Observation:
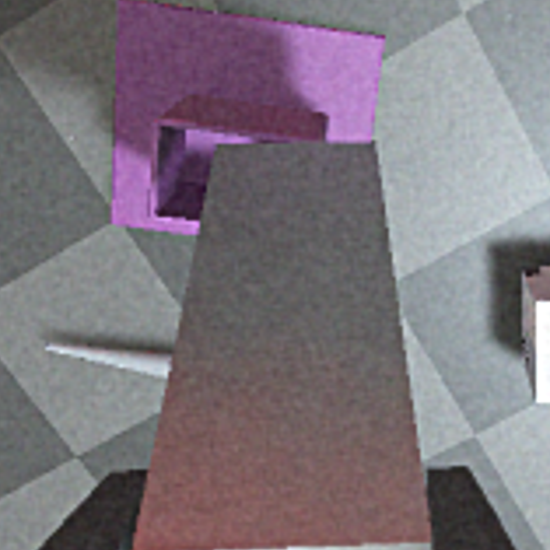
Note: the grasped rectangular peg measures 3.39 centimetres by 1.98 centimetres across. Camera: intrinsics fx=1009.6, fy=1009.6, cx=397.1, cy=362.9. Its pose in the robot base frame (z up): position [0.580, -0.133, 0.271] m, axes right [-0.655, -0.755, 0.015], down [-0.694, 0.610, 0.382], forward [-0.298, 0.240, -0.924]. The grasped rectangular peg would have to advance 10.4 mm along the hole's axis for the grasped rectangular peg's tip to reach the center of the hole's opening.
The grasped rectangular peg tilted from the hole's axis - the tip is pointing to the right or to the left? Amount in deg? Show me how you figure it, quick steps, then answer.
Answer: Tip at (298, 185)
50 mm back along its center line: (295, 301)
If it were straight, that would be at (276, 249)
The difference has a component of 16.1 px to the right
At about 5.73 px/mm, that's 16.1 / 5.73 = 2.8 mm
Its back end leans asin(2.8 / 50) = 3° that way, so its tip points to the left
Answer: Left, 3 degrees

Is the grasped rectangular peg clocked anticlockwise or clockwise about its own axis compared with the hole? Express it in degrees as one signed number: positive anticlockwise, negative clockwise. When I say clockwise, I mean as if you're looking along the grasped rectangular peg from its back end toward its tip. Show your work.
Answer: Across its tip, its midline runs from (220, 187) to (376, 184)
Matched to the hole, that would run from (219, 177) to (375, 194)
So it's rolled about 8° anticlockwise
Answer: 8

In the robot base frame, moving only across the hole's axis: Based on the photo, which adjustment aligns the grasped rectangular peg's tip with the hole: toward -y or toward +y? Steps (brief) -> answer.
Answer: Move to the right ≈ -15.5 mm, along [-0.66, -0.76, 0.00]
Move toward the bottom of the picture ≈ 1.2 mm, along [-0.76, 0.66, 0.00]
y: -15.5 × -0.76 + 1.2 × 0.66 = 12.6 mm
Answer: +y

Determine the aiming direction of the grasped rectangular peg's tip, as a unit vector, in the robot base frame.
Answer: [0.19, -0.09, -0.98]

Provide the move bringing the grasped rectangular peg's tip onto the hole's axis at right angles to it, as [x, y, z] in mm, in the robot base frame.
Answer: [9.2, 12.5, 0.0]

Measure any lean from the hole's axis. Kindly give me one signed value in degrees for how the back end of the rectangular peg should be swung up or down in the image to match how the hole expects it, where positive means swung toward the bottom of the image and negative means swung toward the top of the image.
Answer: -11°

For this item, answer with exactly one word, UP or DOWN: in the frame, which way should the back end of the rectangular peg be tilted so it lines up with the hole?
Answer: UP

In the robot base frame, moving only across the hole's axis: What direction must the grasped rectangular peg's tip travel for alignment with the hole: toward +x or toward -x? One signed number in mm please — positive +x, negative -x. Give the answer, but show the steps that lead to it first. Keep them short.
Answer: Move to the right ≈ -15.5 mm, along [-0.66, -0.76, 0.00]
Move toward the bottom of the picture ≈ 1.2 mm, along [-0.76, 0.66, 0.00]
x: -15.5 × -0.66 + 1.2 × -0.76 = 9.3 mm
Answer: 9.3

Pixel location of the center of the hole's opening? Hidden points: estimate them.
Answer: (233, 181)

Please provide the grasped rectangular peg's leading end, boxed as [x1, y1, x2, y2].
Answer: [215, 140, 376, 229]

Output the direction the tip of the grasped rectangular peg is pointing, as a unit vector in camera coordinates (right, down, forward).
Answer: [-0.07, -0.56, 0.83]

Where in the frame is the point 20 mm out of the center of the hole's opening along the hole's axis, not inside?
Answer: (221, 202)

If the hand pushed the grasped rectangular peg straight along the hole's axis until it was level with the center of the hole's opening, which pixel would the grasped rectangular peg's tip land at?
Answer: (301, 175)

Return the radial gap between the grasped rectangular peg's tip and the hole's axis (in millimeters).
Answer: 15.6 mm
